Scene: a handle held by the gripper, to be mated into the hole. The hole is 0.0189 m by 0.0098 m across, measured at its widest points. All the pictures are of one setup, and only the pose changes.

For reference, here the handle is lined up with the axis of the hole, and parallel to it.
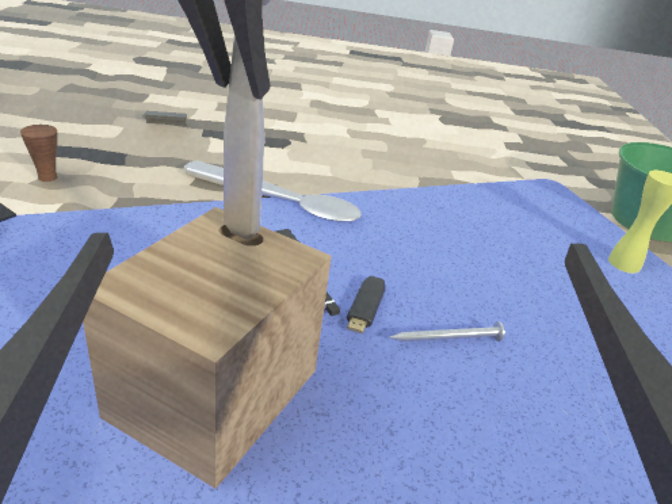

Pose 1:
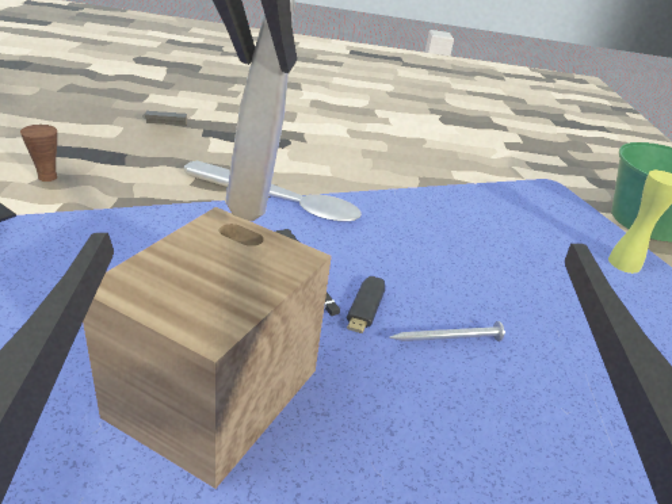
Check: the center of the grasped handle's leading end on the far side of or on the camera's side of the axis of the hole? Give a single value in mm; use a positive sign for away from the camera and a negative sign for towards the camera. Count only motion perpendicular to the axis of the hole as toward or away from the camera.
-2
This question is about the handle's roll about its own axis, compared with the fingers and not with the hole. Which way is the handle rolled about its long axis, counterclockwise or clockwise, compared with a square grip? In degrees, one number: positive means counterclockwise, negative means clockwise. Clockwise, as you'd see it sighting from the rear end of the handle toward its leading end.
9
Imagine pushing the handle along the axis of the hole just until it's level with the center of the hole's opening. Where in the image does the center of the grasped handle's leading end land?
(243, 237)
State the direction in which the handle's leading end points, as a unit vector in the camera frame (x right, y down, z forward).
[-0.25, 0.82, 0.51]

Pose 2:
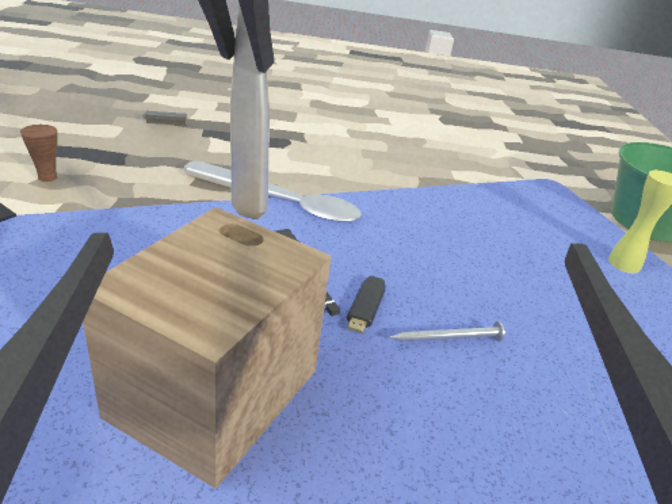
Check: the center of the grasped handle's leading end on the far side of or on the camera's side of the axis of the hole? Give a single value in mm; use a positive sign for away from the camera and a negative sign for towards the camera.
4
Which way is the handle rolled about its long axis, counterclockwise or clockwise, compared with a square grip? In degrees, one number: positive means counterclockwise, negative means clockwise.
-1
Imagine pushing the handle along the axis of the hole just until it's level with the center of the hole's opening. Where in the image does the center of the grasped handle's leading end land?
(248, 229)
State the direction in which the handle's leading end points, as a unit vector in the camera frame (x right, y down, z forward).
[-0.09, 0.89, 0.46]

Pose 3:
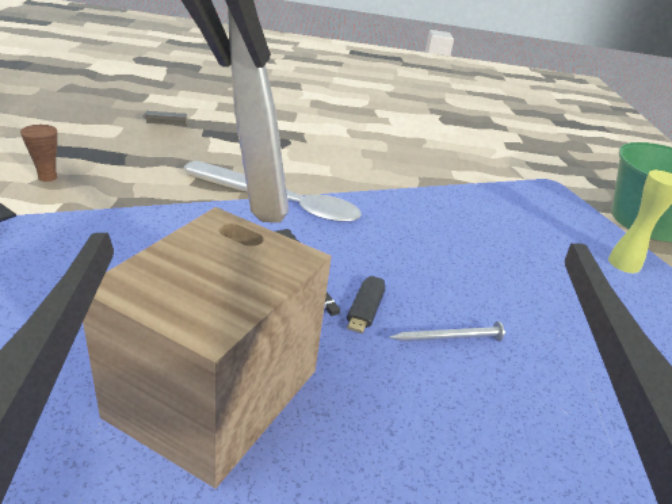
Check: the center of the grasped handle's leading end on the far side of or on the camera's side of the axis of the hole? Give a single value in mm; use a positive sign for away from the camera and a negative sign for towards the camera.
-1
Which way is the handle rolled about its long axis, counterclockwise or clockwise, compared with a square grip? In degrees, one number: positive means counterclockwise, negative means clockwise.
7
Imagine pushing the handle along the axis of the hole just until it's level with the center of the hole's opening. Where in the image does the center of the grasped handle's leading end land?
(270, 238)
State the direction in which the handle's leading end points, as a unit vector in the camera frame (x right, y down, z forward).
[0.06, 0.89, 0.45]

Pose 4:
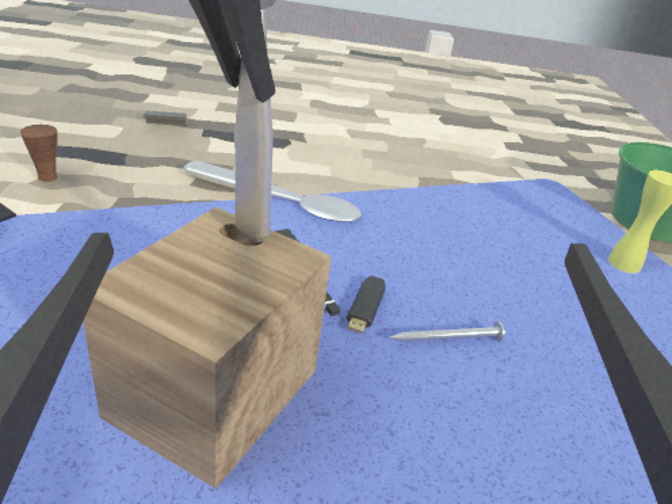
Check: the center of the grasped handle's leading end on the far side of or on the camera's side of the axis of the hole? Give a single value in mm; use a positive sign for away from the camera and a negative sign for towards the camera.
-2
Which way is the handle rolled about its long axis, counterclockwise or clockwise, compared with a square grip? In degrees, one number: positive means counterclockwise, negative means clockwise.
6
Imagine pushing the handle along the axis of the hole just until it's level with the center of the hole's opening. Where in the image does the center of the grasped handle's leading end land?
(252, 237)
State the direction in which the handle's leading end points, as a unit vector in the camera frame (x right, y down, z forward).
[-0.11, 0.83, 0.55]
